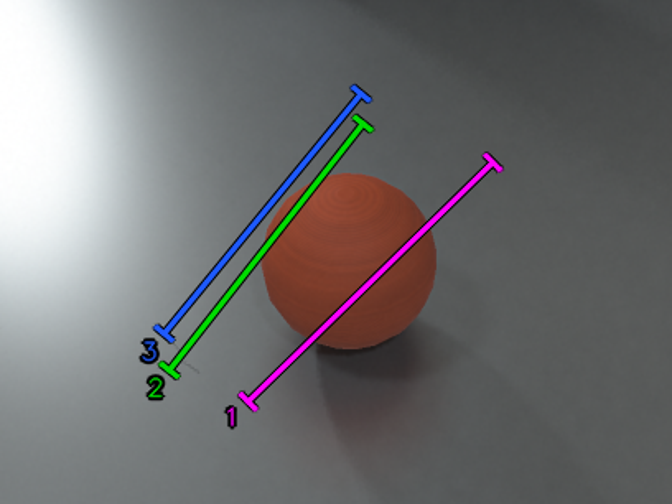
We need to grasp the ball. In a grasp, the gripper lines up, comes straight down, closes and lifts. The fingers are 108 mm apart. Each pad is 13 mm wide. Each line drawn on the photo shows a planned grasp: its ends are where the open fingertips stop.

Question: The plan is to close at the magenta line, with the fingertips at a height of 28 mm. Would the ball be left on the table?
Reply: No.
